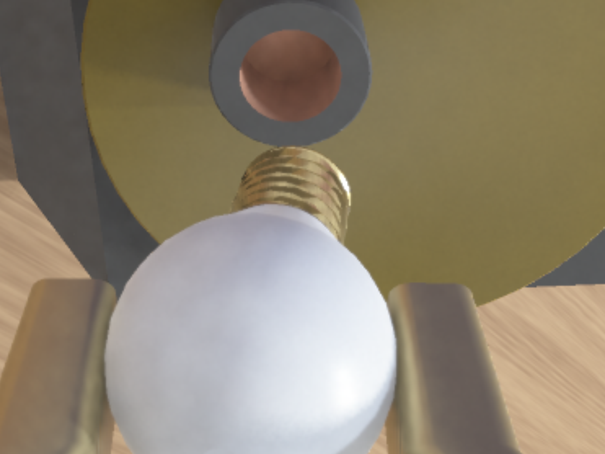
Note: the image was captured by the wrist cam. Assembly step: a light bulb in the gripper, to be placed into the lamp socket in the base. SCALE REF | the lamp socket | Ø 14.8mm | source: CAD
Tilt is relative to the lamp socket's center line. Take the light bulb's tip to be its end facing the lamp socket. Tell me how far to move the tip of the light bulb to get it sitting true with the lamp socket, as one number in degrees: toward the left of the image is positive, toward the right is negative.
9.6°

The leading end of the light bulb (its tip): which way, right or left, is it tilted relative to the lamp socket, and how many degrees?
Right, 9.6°

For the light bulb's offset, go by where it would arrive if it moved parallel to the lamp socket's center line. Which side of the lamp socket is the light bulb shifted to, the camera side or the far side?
The far side, 2 mm.

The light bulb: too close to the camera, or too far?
Too far
